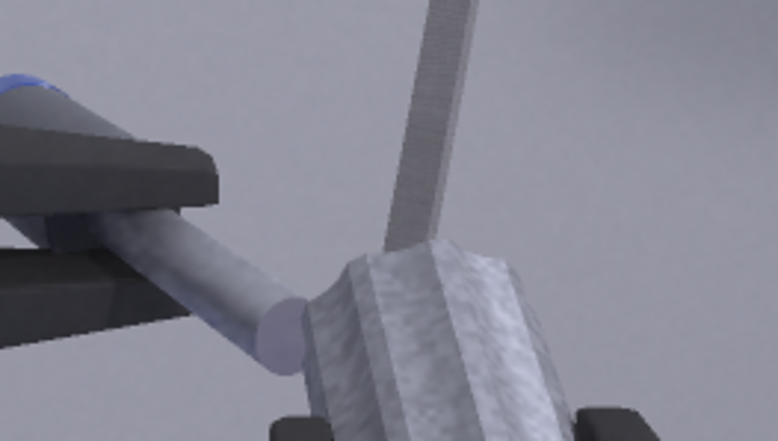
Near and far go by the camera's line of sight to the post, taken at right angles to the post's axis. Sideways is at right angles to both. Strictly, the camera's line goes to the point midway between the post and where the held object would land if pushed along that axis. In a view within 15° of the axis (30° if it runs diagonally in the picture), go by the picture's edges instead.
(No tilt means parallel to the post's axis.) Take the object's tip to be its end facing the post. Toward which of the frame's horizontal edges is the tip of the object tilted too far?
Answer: Toward the top edge
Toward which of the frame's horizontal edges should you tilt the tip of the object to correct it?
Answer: Toward the bottom edge
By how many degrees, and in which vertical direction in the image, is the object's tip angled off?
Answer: 32° up
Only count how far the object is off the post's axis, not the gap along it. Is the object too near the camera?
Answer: Yes
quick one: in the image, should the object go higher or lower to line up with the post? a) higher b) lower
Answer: b
